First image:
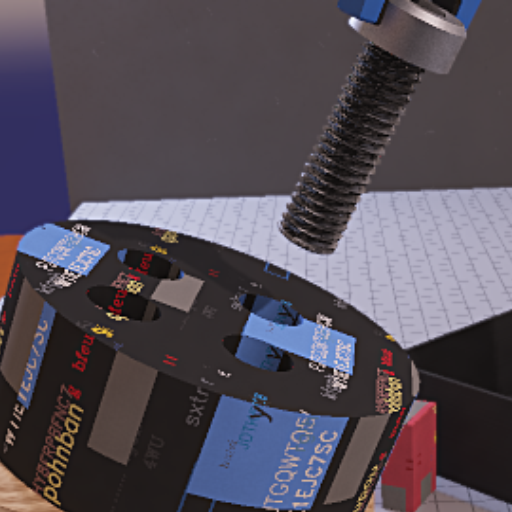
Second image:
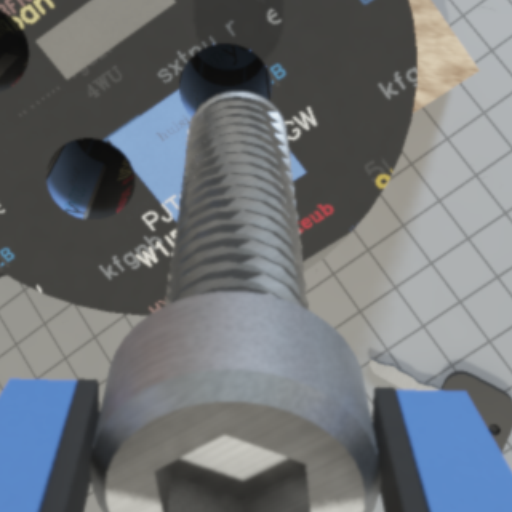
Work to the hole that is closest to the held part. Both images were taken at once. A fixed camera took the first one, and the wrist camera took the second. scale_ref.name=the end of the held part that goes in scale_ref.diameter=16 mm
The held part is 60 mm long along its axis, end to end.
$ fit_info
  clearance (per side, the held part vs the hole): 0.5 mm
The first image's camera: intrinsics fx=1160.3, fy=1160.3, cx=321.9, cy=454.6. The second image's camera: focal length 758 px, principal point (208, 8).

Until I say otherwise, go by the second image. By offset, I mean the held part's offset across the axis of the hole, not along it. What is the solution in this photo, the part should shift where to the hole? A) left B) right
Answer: A
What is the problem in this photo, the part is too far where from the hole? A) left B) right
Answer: B
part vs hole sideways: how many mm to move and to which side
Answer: 2 mm, left
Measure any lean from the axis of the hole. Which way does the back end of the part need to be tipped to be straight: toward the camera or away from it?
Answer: The back end needs to be tipped toward the camera.
